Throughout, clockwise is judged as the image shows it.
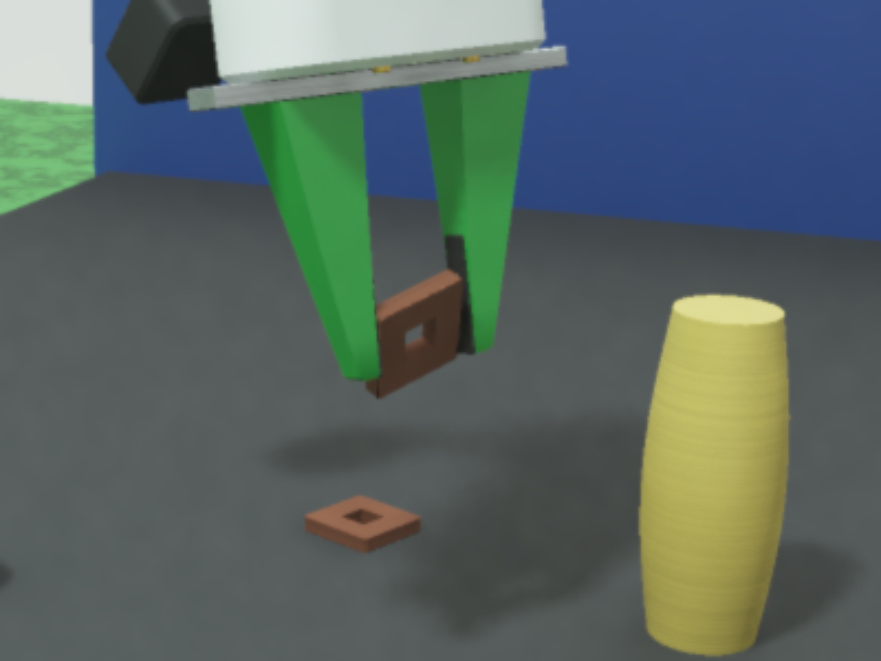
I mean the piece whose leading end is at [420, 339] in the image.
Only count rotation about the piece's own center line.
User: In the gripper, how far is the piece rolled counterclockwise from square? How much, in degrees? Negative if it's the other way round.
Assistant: 16
